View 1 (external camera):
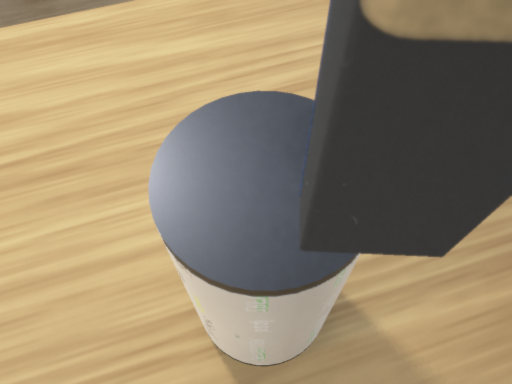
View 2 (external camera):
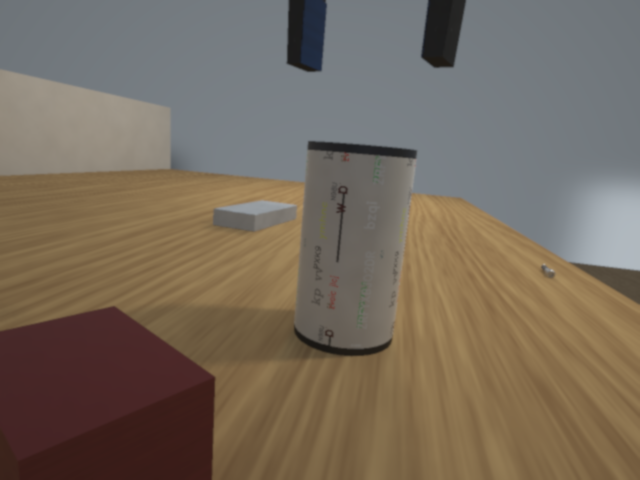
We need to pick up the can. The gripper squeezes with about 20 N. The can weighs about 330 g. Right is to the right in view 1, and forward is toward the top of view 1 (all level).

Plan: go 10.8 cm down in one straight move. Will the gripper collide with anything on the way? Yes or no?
Yes
